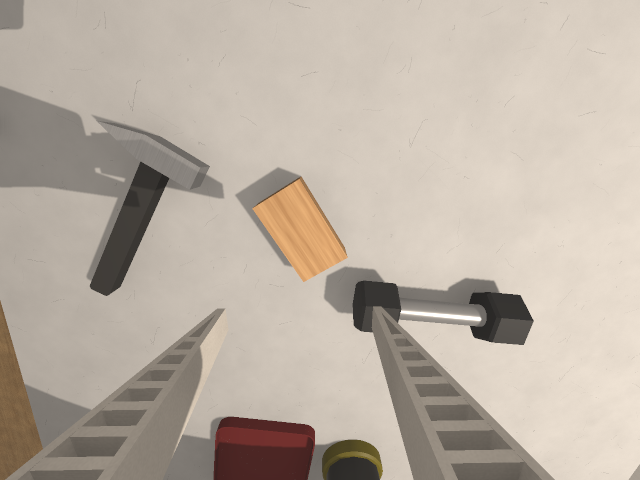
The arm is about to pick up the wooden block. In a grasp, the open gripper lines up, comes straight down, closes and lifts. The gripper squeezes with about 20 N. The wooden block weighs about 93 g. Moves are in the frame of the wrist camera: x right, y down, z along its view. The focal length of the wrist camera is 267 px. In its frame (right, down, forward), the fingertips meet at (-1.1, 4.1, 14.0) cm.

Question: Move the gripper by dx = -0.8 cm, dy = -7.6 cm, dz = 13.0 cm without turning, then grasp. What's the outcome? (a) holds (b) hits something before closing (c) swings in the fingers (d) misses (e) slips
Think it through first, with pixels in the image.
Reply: Open fingertips: (263, 205) and (339, 204)
Their height above the table: 1.7 cm
Way in: a finger hits the wooden block at (256, 206).
Answer: b

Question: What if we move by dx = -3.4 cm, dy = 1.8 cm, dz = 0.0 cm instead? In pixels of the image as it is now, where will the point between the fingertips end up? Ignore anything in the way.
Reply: (235, 352)

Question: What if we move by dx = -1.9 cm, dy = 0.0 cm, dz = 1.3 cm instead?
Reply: (268, 311)

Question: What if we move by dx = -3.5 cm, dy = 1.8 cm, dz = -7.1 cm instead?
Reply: (140, 469)

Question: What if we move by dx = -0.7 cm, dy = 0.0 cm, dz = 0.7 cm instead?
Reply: (287, 314)

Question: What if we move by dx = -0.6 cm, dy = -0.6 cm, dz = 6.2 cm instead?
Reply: (297, 286)

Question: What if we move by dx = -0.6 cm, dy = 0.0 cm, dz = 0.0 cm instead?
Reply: (289, 318)

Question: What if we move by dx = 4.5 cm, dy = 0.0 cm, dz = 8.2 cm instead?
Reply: (361, 289)
